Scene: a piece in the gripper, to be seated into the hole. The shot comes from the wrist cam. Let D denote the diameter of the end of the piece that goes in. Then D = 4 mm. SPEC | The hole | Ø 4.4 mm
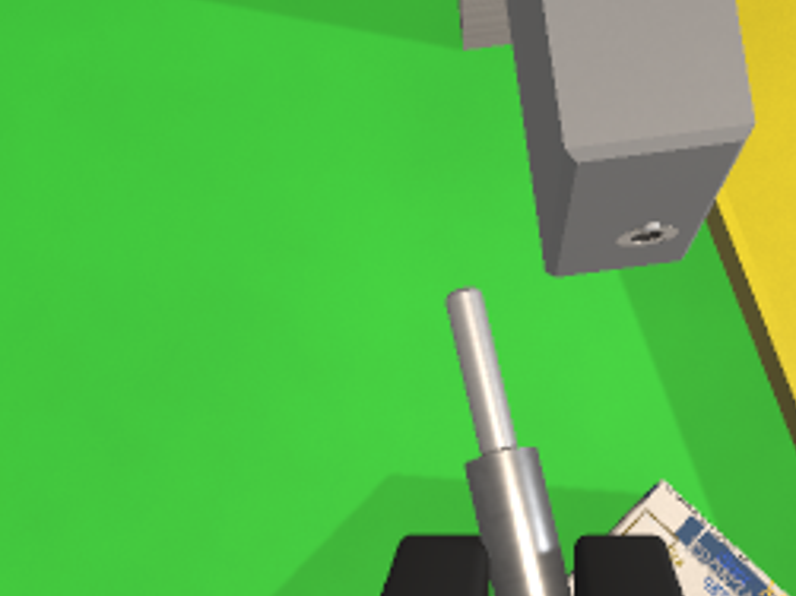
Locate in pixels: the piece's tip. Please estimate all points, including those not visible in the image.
[462, 290]

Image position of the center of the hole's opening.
[647, 236]

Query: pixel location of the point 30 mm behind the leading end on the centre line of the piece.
[526, 568]

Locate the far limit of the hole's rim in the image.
[647, 240]

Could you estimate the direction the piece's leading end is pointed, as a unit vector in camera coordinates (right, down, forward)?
[-0.22, -0.97, 0.11]

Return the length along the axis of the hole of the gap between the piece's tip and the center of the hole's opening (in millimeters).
12 mm

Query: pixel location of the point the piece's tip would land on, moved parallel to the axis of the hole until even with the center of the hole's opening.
[447, 182]

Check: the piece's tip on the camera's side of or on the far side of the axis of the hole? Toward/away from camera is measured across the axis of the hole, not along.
Camera's side

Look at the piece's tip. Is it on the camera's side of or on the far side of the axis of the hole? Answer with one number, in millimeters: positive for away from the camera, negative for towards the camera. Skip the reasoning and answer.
-36

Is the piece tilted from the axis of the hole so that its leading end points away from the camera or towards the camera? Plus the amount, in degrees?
0°

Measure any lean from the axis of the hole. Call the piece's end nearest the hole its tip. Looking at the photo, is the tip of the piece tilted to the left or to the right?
To the left.

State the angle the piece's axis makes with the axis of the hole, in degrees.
5°
